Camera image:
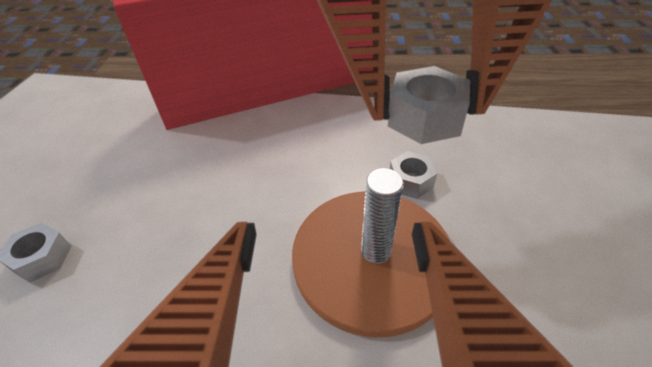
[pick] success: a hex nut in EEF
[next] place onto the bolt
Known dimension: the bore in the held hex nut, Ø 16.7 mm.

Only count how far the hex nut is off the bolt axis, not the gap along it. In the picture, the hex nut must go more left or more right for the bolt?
More left
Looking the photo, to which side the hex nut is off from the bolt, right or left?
Right
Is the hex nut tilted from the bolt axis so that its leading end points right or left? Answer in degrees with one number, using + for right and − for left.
1
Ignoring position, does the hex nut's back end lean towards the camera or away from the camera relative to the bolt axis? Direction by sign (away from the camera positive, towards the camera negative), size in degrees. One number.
1
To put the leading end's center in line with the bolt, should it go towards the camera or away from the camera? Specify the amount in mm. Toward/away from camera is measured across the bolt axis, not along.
towards, 4.9 mm
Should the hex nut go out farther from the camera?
No
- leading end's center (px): (425, 119)
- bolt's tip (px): (385, 180)
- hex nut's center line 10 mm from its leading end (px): (429, 96)
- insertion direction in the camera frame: [0.02, 0.69, 0.73]
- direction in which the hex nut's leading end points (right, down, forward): [0.04, 0.70, 0.71]
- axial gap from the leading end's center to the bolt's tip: 30.3 mm
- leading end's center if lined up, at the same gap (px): (392, 123)
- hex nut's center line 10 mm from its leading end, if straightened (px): (430, 96)
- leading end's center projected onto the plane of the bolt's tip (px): (413, 176)
